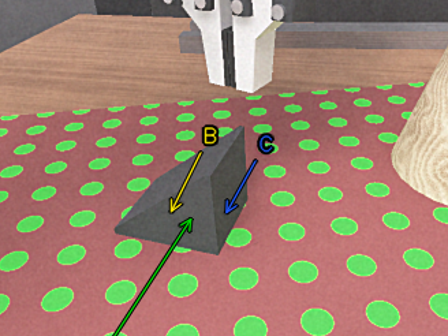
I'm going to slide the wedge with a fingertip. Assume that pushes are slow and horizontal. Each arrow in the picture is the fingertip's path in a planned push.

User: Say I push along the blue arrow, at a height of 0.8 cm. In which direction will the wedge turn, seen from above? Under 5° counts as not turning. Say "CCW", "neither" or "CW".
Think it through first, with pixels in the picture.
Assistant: The push goes from (255, 160) to (226, 212).
In the picture, it goes mostly down.
The center of mass is at (195, 194). Projected to the push's height, it's at (196, 204).
The push's line passes right of the center of mass.
Pushing down, right of the center of mass, turns it clockwise.
Answer: CW
